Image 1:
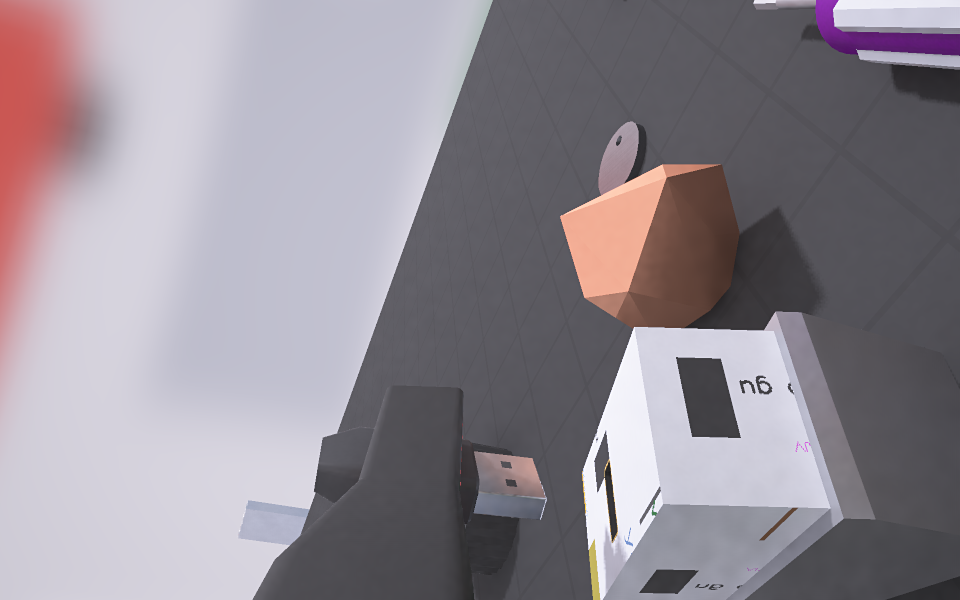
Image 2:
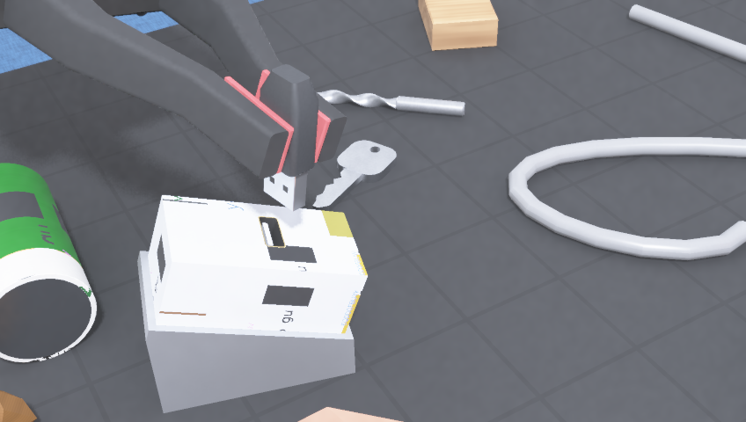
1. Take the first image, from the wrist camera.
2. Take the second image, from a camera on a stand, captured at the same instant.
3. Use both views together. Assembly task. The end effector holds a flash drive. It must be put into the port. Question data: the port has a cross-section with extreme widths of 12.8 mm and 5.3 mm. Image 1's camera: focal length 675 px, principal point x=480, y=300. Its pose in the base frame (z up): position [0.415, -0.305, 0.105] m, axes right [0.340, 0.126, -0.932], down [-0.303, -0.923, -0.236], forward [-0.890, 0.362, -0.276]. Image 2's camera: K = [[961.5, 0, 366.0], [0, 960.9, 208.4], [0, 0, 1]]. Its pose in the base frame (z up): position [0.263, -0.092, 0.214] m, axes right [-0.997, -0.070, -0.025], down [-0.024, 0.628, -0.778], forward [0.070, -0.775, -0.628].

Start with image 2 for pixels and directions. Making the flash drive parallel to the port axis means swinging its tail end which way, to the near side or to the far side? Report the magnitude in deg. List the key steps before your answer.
If it were straight, the flash drive would be seen about 57° from end-on
It's seen about 54° from end-on
Its tail end leans 57 - 54 = 3° to the near side, so its tip points to the far side
Final answer: 3° to the far side
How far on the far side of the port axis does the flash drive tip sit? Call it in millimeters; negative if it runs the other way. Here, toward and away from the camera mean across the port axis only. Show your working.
Image 2: tip at x=284, y=198, port at x=271, y=231
Image 1: tip at x=537, y=488, port at x=610, y=500
Let g be the gap along the axis, d the offset away from image 2's camera, and s the offset to the right in image 2
s ≈ 0.6 mm
In image 2 it looks 9.4 mm out along the axis: 0.82 g + 0.58 d = 9.4
In image 1 it looks -1.8 mm across the axis (down is positive): 1.0 d + 0.03 s = -1.8
Solving: g = 12.7 mm, d = -1.8 mm
Final answer: -1.8
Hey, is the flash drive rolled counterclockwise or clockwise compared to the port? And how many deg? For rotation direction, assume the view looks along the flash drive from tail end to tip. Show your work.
Across its tip, its midline runs from x=277, y=201 to x=290, y=195
Matched to the port, that would run from x=275, y=199 to x=292, y=197
So it's rolled about 31° counterclockwise
Final answer: 31° counterclockwise
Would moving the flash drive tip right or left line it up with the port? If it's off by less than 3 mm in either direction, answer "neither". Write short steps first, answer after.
Tip at x=284, y=198, port at x=271, y=231
Gap along the axis ≈ 12.8 mm
Pushed straight in, it lands at x=272, y=235
Its miss has a component of 2.1 px right
Scale that way ≈ 3.65 px/mm
Offset = 2.1 / 3.65 = 0.6 mm
Final answer: neither
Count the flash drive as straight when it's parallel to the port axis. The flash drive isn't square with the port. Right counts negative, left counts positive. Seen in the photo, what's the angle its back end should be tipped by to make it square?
-12°
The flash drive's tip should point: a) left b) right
a
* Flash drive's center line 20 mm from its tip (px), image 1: x=424, y=475
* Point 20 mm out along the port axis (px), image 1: x=496, y=497
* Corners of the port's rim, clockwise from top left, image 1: x=609, y=459, x=618, y=531, x=612, y=542, x=604, y=472
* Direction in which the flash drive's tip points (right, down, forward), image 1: [0.97, 0.16, 0.19]
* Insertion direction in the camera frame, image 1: [1.00, 0.03, 0.02]
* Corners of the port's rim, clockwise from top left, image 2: x=258, y=216, x=276, y=218, x=285, y=247, x=266, y=245
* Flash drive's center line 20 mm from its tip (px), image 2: x=287, y=135
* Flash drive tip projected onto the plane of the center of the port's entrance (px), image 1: x=609, y=489
